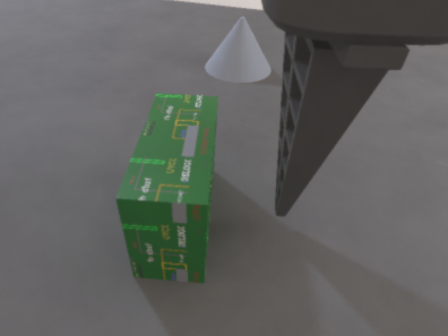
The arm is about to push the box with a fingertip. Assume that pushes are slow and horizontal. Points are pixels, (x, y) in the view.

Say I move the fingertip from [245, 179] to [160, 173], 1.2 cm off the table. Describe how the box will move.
It slides, and turns counterclockwise by about 40° (seen from above).
